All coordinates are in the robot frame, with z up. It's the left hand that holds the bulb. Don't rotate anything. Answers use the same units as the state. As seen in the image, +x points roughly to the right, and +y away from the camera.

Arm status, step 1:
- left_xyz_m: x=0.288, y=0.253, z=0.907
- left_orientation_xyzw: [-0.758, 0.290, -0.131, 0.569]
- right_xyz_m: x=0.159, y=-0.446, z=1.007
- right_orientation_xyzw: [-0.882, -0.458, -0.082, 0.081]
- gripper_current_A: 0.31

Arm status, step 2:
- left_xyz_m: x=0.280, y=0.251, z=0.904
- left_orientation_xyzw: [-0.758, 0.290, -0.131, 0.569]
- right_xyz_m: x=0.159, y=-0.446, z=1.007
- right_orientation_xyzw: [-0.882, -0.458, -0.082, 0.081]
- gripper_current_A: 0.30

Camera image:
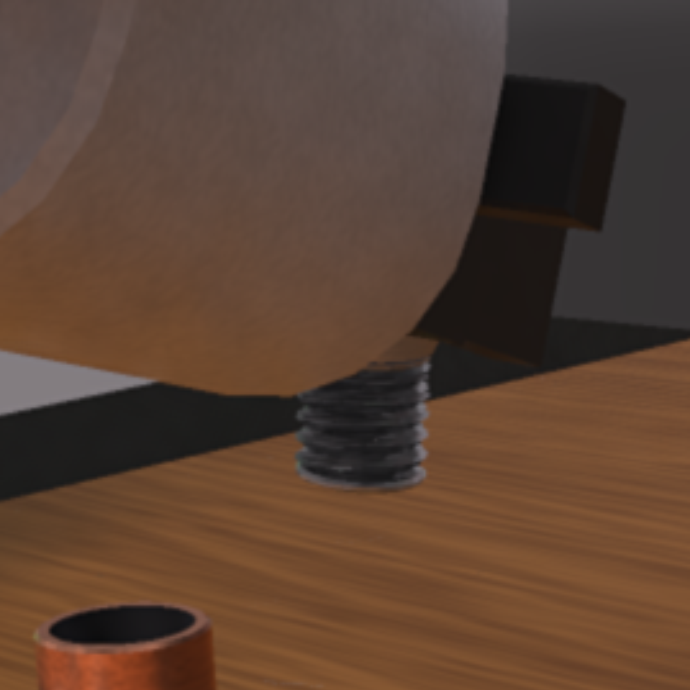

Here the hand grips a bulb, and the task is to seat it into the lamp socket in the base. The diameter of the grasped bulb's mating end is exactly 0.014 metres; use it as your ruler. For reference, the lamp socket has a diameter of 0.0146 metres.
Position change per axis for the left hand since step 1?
x=-0.008, y=-0.002, z=-0.003
